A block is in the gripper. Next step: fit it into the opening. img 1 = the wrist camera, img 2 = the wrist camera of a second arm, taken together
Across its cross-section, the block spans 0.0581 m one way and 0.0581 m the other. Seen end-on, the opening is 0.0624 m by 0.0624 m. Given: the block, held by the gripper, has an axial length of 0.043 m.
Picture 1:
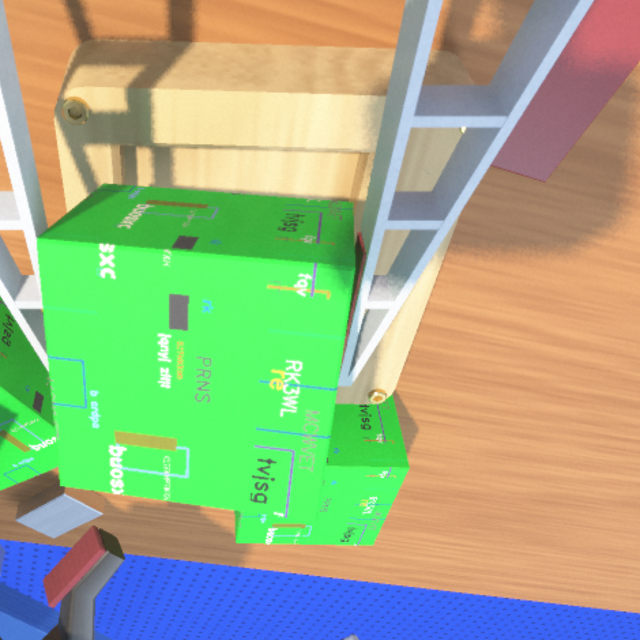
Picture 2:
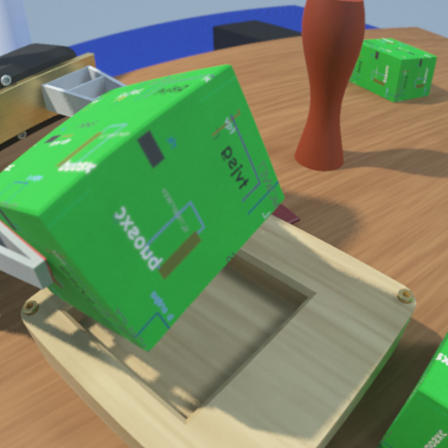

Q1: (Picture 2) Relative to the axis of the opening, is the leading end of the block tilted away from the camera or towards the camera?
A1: Towards
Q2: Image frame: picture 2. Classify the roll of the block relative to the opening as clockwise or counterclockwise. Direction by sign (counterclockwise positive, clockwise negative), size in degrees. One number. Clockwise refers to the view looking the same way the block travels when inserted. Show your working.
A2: Across its leading end, its midline runs from (92, 316) to (214, 192)
Matched to the opening, that would run from (90, 315) to (216, 192)
So it's rolled about 2° counterclockwise
So: 2
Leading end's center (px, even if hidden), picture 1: (220, 307)
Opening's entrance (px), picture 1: (236, 253)
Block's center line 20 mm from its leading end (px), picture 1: (206, 342)
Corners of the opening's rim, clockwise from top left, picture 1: (118, 149), (370, 156), (328, 334), (131, 330)
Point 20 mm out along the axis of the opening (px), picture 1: (239, 301)
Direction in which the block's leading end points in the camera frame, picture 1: [0.18, -0.49, 0.85]
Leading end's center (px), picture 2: (157, 249)
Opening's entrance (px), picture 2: (184, 301)
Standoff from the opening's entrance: 26.0 mm
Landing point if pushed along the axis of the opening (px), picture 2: (167, 304)
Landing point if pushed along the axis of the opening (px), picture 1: (219, 243)
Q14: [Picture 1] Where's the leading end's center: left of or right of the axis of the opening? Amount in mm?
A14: 4.8 mm left
